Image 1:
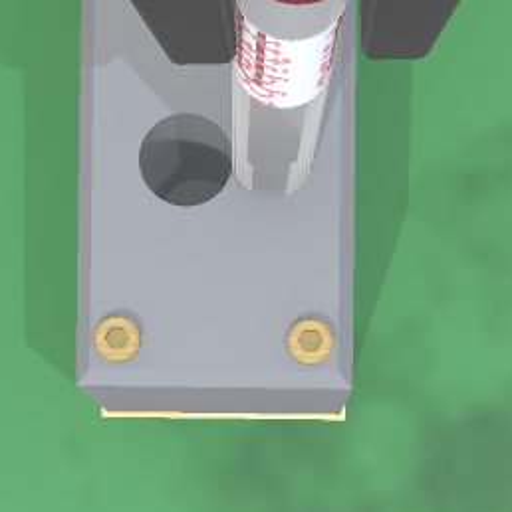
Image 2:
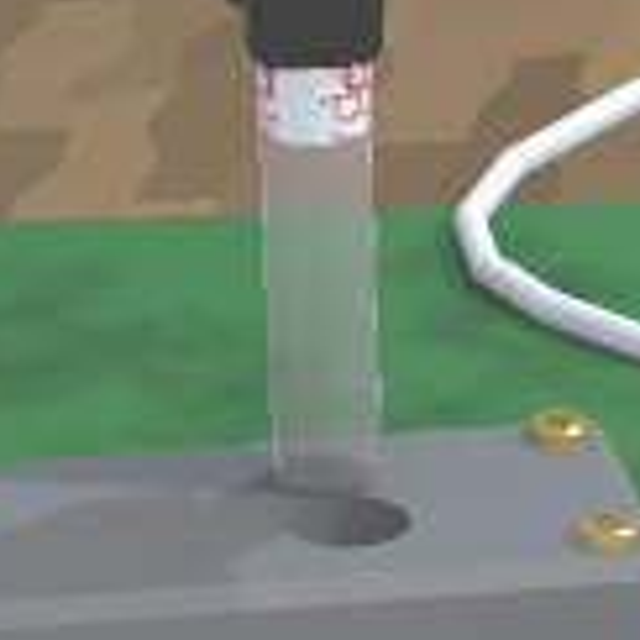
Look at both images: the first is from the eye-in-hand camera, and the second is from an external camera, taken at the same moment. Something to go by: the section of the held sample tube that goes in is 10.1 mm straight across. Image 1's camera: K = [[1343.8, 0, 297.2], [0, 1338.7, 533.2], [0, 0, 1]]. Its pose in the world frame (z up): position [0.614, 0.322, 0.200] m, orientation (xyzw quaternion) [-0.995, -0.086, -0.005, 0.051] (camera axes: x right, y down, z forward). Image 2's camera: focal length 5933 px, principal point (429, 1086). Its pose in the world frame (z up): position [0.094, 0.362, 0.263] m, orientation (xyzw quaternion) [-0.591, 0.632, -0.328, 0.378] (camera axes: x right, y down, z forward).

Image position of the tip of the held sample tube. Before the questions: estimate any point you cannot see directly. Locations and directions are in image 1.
(271, 160)
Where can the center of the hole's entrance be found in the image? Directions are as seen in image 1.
(185, 159)
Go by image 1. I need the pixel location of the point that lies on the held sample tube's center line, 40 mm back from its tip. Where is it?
(285, 32)
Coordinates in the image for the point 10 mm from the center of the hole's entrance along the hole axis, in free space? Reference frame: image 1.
(180, 135)
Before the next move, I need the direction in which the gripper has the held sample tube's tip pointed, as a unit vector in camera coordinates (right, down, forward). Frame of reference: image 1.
[-0.05, 0.03, 1.00]
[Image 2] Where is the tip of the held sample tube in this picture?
(328, 472)
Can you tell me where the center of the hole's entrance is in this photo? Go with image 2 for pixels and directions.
(346, 521)
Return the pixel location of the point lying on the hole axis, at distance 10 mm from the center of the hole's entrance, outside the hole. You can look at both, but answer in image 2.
(345, 420)
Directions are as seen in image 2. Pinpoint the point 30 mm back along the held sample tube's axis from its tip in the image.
(316, 164)
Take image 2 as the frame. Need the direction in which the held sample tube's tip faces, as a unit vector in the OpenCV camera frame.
[0.03, 0.89, 0.46]
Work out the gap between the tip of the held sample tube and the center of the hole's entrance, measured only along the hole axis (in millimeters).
0.3 mm
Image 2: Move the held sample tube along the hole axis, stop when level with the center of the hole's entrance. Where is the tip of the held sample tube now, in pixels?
(328, 475)
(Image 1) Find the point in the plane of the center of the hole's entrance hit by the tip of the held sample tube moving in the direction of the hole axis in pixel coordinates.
(271, 161)
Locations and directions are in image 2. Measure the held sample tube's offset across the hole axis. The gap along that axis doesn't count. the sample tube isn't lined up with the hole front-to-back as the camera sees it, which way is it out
back, away from the camera
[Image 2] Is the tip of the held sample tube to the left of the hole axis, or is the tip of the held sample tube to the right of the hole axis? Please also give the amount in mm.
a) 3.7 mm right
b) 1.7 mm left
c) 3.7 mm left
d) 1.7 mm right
b
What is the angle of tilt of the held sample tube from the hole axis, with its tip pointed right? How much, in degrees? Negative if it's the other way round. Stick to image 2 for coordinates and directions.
1.4
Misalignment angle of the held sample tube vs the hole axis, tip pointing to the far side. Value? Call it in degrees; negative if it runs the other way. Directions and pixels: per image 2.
-1.9
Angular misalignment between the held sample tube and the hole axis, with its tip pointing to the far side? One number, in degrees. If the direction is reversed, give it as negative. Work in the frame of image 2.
-1.9
